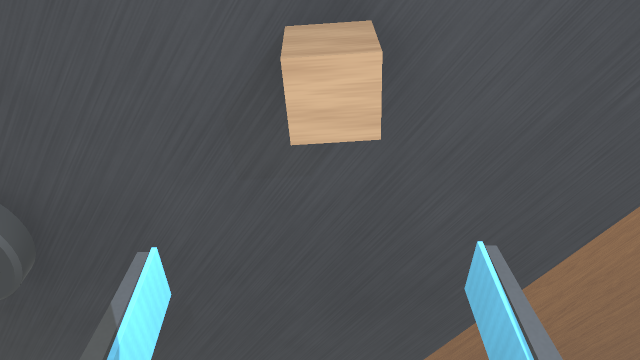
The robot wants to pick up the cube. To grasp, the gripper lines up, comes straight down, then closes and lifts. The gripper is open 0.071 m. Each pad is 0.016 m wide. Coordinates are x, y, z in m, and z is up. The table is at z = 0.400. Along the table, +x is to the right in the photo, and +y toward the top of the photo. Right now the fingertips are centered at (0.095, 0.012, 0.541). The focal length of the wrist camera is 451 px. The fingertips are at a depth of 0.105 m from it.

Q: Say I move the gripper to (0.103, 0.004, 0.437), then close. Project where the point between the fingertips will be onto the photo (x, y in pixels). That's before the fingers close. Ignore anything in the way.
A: (332, 100)

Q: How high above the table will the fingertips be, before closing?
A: 0.037 m

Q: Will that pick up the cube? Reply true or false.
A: true

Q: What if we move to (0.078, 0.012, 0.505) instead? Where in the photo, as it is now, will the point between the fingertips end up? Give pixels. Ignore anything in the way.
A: (257, 177)

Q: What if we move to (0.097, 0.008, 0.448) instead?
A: (320, 102)

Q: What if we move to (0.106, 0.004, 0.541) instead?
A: (362, 290)

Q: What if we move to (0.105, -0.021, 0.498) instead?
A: (343, 242)

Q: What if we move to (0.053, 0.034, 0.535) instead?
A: (120, 180)

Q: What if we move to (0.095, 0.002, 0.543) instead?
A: (316, 304)

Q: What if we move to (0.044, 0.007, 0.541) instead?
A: (100, 284)
